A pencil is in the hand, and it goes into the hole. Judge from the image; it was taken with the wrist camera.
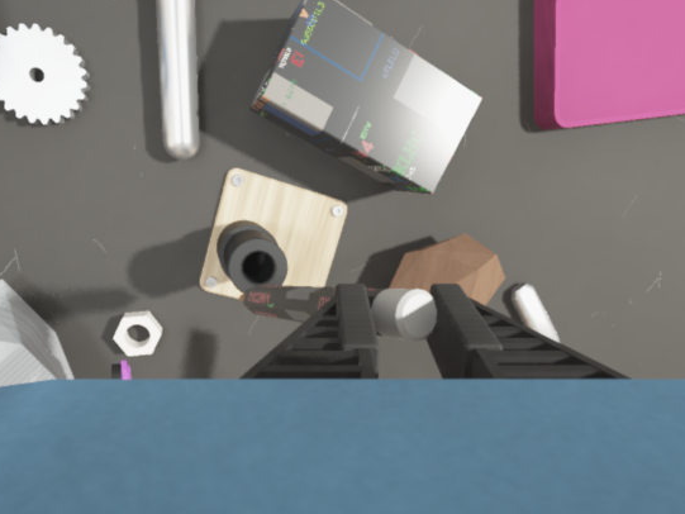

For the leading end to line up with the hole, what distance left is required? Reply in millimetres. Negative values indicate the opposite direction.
-7.8

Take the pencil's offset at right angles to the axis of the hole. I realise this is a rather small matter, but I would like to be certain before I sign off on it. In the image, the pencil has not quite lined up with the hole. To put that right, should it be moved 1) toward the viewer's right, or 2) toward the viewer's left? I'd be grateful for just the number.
1

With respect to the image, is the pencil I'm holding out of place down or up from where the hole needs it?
down

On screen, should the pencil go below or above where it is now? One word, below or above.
above

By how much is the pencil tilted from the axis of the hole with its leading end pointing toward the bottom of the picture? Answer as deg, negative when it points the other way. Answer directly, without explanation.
10

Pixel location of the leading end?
(240, 297)

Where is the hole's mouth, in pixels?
(258, 268)

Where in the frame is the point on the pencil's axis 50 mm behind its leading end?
(292, 303)

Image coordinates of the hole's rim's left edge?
(242, 269)

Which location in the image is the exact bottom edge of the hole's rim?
(259, 284)

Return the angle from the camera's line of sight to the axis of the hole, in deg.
12°

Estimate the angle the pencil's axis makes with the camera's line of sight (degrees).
19°

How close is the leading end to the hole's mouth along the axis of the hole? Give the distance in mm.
Unclear from nearly end-on: roughly 0 to 19 mm. A look from the side would settle it.

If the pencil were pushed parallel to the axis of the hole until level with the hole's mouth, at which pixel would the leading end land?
(239, 297)

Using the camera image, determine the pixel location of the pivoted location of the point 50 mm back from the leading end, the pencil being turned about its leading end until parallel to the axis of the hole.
(254, 334)
